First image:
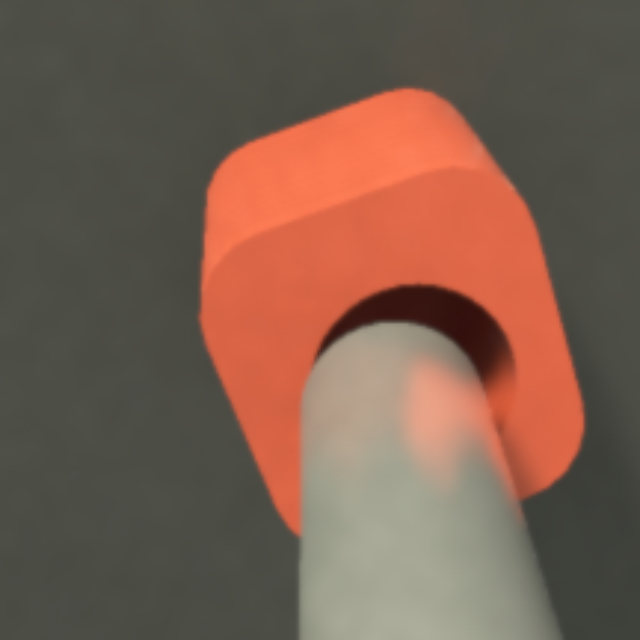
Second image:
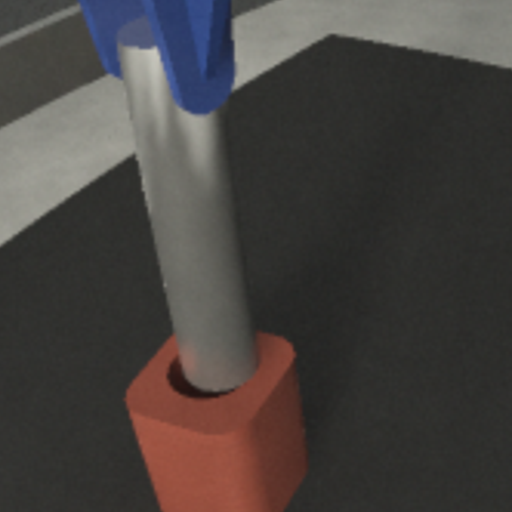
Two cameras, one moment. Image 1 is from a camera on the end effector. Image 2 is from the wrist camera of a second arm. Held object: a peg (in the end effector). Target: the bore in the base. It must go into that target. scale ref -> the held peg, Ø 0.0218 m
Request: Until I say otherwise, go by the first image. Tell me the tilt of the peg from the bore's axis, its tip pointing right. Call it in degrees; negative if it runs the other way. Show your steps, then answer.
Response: Tip at (393, 413)
30 mm back along its center line: (410, 528)
If it were straight, that would be at (424, 531)
The difference has a component of 12.1 px left
At about 10.12 px/mm, that's 12.1 / 10.12 = 1.2 mm
Its tail end leans asin(1.2 / 30) = 2° that way, so its tip points right
So: 2
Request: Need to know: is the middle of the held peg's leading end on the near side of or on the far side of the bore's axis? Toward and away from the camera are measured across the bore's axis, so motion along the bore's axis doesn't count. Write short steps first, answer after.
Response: The first image: tip at (393, 413), bore at (414, 387)
The second image: tip at (221, 363), bore at (210, 368)
Let g be the gap along the axis, d the offset away from the first image's camera, and s the offset to the right in the first image
s ≈ -3.2 mm
In the first image it looks 2.1 mm out along the axis: 0.38 g + 0.92 d + 0.02 s = 2.1
In the second image it looks 0.8 mm out along the axis: 0.76 g + 0.48 d + 0.43 s = 0.8
Solving: g = 1.9 mm, d = 1.6 mm
So: far side
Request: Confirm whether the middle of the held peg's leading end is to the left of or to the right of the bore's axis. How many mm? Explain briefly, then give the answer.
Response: Tip at (393, 413), bore at (414, 387)
Gap along the axis ≈ 1.8 mm
Pushed straight in, it lands at (391, 407)
Its miss has a component of 27.1 px left
Scale that way ≈ 8.44 px/mm
Offset = 27.1 / 8.44 = 3.2 mm
So: 3.2 mm left
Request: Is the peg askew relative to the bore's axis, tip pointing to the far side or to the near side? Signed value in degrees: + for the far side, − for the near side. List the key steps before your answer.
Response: If it were straight, the peg would be seen about 23° from end-on
It's seen about 22° from end-on
Its tail end leans 23 - 22 = 1° to the near side, so its tip points to the far side
So: 1
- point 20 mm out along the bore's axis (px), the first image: (436, 458)
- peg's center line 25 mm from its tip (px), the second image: (208, 293)
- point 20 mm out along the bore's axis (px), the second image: (197, 312)
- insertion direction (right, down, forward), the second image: [0.02, 0.69, 0.72]
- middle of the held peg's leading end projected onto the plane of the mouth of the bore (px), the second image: (222, 368)
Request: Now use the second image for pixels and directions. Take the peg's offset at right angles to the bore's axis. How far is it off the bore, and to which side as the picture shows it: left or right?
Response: 3.5 mm to the right
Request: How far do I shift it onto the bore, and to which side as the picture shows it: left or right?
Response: 3.5 mm to the left
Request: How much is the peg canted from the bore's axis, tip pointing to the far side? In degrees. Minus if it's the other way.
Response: 3
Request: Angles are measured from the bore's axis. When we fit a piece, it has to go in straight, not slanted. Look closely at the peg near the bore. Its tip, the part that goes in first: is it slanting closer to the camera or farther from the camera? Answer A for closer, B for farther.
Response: B
